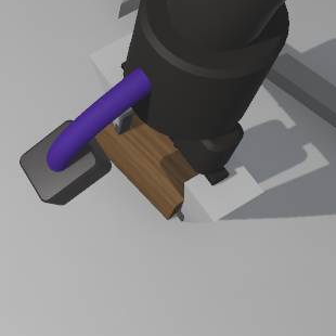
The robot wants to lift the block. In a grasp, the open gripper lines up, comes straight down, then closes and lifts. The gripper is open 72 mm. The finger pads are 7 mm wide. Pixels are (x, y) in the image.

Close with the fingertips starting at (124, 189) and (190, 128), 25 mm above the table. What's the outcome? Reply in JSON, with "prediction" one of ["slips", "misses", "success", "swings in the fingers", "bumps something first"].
{"prediction": "success"}
